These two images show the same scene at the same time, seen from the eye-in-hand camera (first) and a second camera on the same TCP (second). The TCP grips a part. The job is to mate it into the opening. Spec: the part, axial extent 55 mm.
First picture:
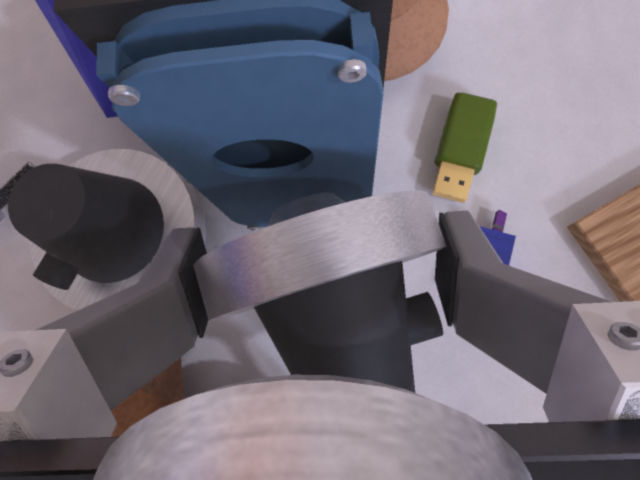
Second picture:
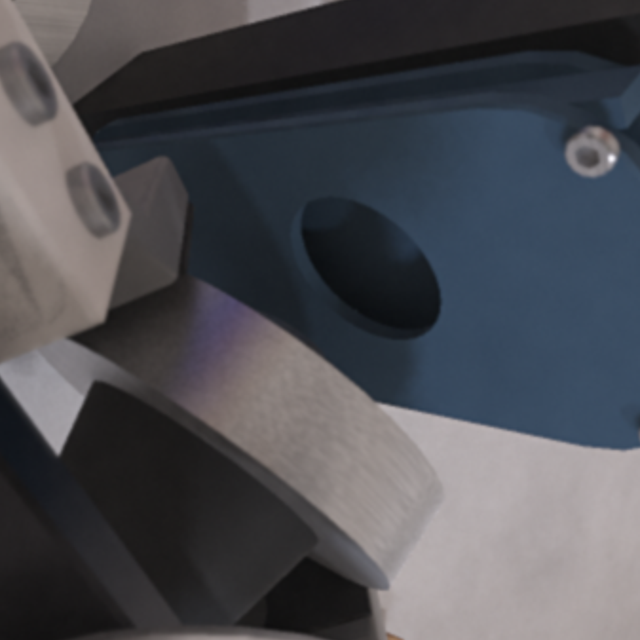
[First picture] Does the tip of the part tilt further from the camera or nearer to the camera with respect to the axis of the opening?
Nearer
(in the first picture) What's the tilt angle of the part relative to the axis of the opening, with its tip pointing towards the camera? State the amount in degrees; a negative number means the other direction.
4
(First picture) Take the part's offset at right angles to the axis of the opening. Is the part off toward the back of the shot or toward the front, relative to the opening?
Toward the back
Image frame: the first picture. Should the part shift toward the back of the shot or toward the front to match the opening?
Toward the front
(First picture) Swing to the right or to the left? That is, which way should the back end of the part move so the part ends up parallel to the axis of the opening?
Left
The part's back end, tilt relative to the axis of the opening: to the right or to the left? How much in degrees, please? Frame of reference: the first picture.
13° right
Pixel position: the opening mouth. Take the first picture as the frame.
(263, 160)
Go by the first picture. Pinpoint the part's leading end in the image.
(303, 204)
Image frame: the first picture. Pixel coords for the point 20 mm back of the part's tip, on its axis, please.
(327, 282)
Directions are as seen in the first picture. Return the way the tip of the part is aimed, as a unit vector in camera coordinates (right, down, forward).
[-0.30, -0.95, 0.12]
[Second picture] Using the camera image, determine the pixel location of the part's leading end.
(288, 344)
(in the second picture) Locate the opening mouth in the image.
(362, 272)
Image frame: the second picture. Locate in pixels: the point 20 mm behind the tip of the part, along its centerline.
(205, 460)
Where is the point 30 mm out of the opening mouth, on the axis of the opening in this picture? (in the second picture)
(215, 430)
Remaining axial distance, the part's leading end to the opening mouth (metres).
0.0080 m
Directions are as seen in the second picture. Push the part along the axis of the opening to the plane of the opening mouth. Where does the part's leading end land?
(321, 309)
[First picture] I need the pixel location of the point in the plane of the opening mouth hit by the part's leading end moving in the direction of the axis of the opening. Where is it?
(301, 173)
